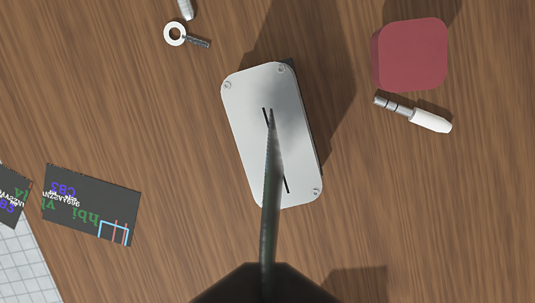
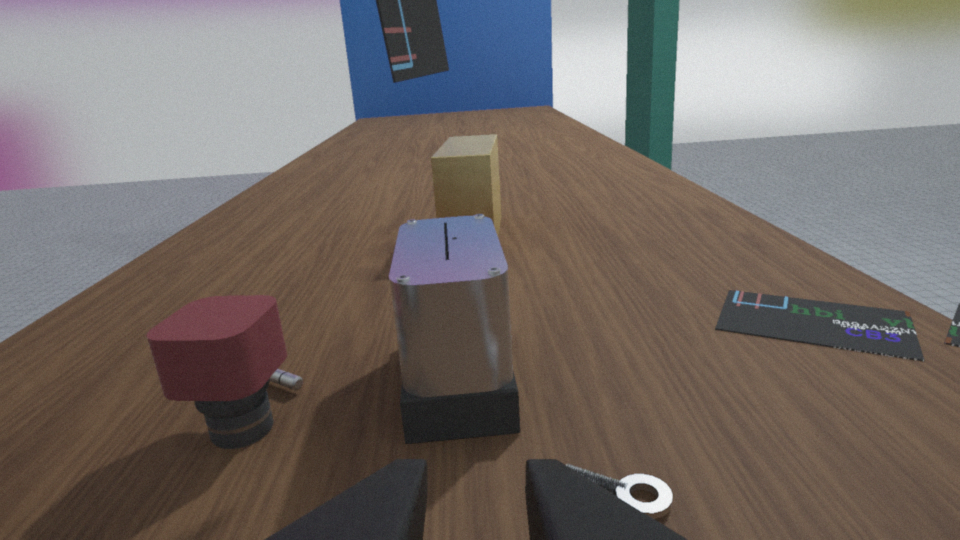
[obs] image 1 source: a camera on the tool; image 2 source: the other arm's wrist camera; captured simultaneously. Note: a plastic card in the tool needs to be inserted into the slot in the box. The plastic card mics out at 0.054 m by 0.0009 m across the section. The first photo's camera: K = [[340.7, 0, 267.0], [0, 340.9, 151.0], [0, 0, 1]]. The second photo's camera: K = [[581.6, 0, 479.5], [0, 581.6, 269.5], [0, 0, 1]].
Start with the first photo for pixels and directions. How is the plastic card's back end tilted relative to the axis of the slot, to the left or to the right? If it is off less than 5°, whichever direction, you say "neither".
right

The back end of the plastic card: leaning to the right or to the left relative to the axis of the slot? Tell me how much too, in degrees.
right, 6.1°

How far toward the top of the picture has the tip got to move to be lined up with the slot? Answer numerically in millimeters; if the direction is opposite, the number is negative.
-6.8

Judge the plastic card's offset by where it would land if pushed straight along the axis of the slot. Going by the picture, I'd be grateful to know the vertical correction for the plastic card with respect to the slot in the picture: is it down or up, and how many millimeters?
Down, 6.8 mm

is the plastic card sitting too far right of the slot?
yes

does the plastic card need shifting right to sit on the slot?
no

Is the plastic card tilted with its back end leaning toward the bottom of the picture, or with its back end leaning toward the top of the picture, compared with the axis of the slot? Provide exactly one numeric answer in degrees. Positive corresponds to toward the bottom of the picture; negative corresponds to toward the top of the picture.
-1.3

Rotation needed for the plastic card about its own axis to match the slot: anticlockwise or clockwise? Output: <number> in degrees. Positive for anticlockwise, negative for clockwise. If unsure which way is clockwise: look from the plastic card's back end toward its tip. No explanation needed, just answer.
21.1

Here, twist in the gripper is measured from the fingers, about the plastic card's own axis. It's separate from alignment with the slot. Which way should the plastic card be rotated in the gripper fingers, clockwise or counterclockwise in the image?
Counterclockwise

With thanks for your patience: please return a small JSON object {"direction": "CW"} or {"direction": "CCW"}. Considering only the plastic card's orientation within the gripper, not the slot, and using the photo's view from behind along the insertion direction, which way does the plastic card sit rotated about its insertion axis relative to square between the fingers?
{"direction": "CW"}
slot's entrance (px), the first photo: (276, 151)
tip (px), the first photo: (265, 175)
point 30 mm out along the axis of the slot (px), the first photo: (271, 165)
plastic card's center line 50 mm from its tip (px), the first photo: (265, 231)
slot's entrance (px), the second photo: (446, 239)
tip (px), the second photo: (424, 76)
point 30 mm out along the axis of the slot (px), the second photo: (440, 169)
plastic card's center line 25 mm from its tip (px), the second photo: (410, 4)
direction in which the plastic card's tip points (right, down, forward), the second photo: [0.17, 0.92, 0.34]
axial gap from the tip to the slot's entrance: 66.7 mm
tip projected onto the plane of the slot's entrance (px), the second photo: (439, 244)
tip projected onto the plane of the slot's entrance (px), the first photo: (277, 140)
